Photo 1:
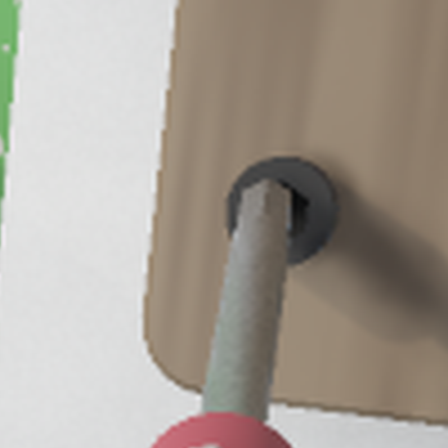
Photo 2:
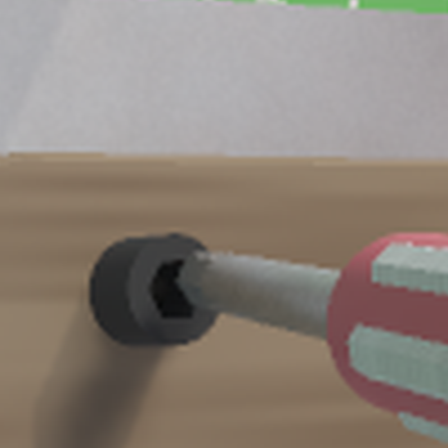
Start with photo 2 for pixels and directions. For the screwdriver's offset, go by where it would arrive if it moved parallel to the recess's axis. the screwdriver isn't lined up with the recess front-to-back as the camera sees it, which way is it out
back, away from the camera
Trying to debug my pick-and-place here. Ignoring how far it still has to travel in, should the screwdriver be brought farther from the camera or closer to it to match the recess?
Closer
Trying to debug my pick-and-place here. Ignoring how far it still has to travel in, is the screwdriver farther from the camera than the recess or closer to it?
Farther
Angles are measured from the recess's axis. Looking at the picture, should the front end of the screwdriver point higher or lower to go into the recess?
lower
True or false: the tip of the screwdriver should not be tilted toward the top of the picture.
True
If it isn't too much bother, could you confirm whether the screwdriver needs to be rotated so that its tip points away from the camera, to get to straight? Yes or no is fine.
No
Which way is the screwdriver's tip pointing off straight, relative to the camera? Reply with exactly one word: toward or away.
away
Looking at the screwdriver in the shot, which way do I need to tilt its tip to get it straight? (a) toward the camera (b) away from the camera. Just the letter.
a
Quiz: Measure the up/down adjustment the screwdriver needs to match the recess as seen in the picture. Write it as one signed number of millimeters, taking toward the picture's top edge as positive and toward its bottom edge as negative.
-1 mm
